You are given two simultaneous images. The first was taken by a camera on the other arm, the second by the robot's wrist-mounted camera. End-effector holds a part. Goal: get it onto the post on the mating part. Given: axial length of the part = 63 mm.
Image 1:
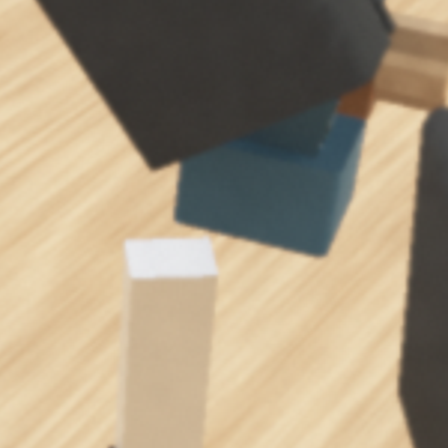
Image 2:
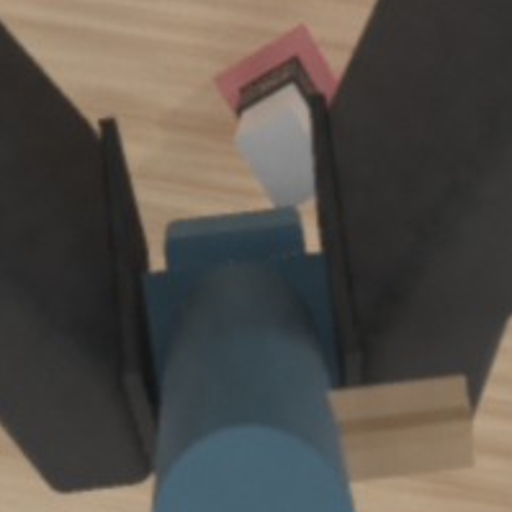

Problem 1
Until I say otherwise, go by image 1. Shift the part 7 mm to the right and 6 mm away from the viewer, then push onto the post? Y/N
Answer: No. That move goes the wrong way. Swing the part's back end 2.5 degrees to the left, pivoting on its leading end. Twist it 24.0 degrees anticlockwise, as seen from its back end. Move the part 7 mm to the left and 6 mm away from the viewer. Then slide it straight on.
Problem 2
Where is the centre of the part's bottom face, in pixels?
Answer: (263, 209)
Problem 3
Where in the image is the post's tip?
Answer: (170, 257)
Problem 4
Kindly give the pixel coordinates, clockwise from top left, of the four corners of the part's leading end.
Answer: (206, 160), (355, 195), (325, 262), (169, 224)
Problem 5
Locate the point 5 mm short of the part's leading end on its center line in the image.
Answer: (272, 156)
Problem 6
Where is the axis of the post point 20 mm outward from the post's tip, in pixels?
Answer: (184, 53)
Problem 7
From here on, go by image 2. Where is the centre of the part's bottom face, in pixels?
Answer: (242, 290)
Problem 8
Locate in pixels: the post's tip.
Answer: (285, 161)
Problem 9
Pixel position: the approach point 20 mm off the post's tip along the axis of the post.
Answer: (282, 194)
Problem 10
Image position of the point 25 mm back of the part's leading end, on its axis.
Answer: (246, 367)
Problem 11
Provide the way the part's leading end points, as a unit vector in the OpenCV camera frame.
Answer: [-0.08, -0.29, 0.95]
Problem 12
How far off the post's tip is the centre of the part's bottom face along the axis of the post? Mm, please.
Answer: 10 mm
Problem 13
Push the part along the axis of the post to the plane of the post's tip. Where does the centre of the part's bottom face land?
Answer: (245, 269)
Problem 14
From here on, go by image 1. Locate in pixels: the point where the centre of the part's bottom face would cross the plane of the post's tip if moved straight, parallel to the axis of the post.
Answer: (253, 307)
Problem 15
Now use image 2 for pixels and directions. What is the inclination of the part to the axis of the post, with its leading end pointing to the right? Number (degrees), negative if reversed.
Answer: -2.4
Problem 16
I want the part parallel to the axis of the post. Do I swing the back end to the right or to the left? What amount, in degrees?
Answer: 2.4 degrees left
